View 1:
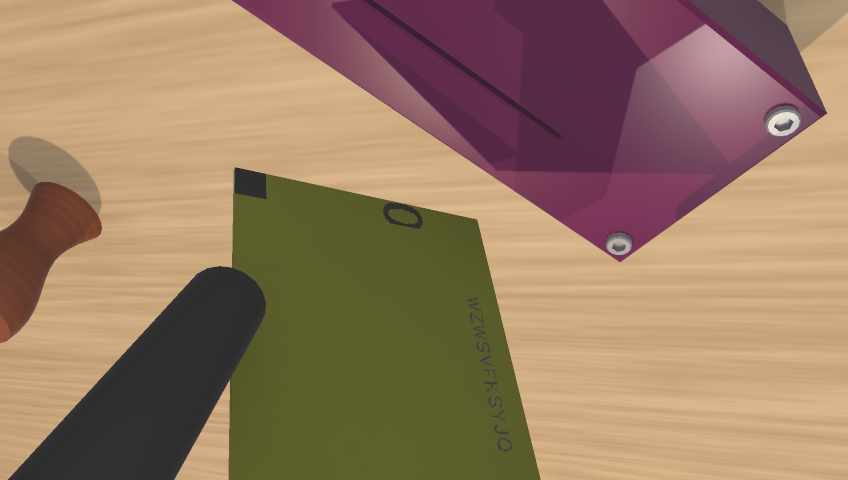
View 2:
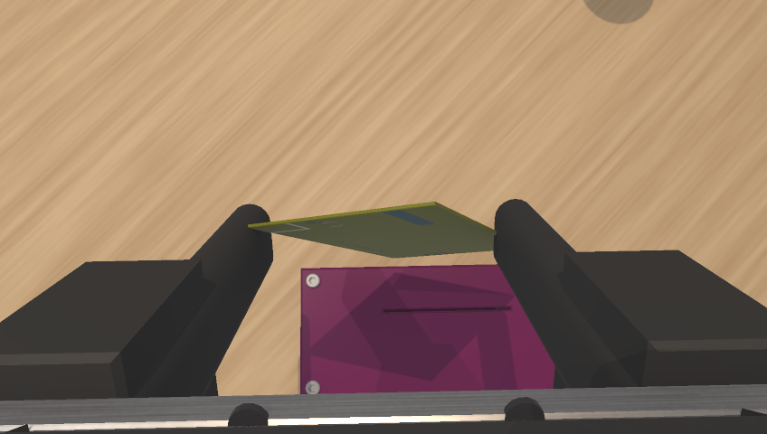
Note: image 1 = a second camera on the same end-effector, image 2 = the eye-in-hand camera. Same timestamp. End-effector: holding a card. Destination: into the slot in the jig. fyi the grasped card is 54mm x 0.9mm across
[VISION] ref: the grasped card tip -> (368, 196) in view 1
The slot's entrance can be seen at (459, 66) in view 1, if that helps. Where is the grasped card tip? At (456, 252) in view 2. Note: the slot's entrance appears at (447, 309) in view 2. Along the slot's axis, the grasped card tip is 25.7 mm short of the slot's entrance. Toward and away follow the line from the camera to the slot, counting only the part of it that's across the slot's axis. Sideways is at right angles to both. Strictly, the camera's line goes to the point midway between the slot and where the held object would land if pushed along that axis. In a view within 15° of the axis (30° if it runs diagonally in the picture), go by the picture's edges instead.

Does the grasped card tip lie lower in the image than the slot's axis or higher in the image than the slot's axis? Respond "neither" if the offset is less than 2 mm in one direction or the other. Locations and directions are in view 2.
Higher
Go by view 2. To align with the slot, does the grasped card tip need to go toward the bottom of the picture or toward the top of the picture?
Down
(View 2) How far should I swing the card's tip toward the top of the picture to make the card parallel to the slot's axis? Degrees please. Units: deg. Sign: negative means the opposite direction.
1
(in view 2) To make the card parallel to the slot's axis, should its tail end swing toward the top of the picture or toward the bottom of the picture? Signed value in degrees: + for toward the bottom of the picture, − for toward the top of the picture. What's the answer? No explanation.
1
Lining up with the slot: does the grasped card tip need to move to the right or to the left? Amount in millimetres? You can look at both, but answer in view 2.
Left, 1.4 mm
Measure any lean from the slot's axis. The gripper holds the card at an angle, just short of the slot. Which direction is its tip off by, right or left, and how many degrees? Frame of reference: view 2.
Right, 28 degrees
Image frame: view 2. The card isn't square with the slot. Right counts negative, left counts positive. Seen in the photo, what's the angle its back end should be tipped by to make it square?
-28°
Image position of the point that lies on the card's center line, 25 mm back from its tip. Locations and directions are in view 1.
(383, 306)
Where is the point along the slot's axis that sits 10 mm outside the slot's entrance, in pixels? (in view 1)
(448, 89)
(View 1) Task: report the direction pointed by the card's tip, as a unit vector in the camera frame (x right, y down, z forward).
[-0.16, -0.84, 0.52]
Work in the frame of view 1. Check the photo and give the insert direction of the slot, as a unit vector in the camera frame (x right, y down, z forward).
[0.24, -0.66, 0.71]
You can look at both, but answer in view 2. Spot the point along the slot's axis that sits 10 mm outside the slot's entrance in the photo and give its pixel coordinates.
(449, 309)
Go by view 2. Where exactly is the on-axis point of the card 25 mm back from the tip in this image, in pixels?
(431, 244)
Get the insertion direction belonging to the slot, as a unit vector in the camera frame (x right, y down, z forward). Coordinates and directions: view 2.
[0.00, 0.16, 0.99]
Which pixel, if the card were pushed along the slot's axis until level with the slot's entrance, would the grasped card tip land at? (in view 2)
(449, 258)
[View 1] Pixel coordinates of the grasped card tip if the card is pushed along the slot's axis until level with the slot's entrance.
(403, 130)
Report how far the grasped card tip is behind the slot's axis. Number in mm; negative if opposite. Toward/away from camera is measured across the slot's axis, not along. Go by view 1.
21.2
